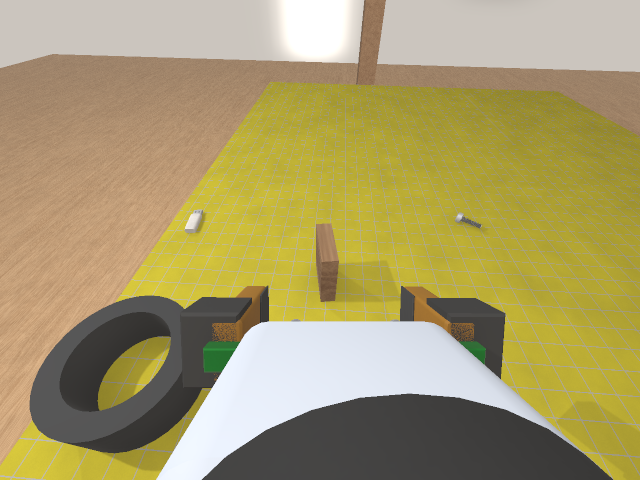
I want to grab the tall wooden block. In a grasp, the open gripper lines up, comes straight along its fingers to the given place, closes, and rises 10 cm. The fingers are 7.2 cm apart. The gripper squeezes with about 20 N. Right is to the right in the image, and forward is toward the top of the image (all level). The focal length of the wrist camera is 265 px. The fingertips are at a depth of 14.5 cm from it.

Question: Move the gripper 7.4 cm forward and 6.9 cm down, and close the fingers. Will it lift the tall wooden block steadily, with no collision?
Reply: No

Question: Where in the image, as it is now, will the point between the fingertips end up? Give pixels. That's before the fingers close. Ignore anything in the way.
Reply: (328, 275)
